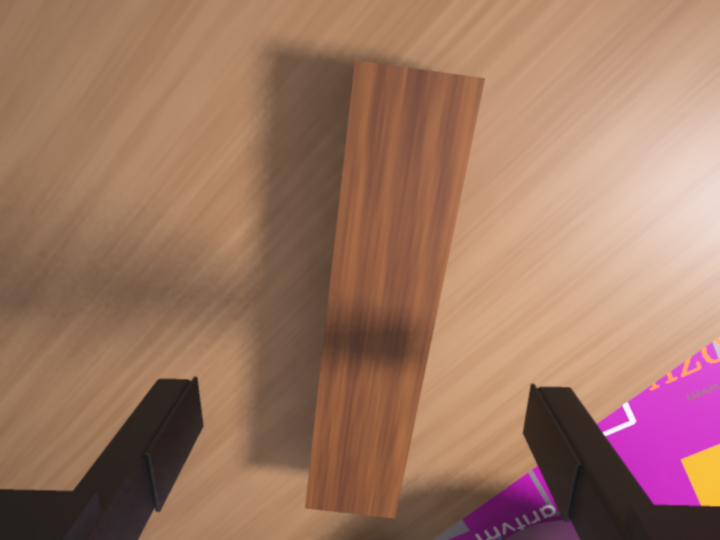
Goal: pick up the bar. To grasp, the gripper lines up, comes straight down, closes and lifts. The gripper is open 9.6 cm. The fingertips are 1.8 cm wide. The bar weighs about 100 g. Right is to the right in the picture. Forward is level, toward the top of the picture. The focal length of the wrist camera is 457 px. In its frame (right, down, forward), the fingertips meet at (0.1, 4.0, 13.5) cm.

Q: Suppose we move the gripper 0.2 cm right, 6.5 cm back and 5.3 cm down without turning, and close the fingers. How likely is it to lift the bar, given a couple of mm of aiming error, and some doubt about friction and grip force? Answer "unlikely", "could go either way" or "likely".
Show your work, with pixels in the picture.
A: Open fingertips: (262, 450) and (473, 455)
Their height above the table: 0.4 cm
Way in: clear.
The fingers overlap it by 2.1 cm from their tips.
Width at the pads: 3.9 cm
Once gripped, the pads press on it about 5° from head-on.
Weight: about 100 g
Center of mass: (378, 315), 7.3 cm horizontally from the middle of where it's gripped
The pads can hold that.
Answer: likely

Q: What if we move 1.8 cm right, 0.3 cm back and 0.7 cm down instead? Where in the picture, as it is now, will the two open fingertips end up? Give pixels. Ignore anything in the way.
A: (267, 395) and (576, 402)

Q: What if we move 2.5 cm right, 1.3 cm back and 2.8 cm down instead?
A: (300, 384) and (566, 389)

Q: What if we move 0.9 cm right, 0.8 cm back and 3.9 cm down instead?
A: (261, 357) and (513, 362)
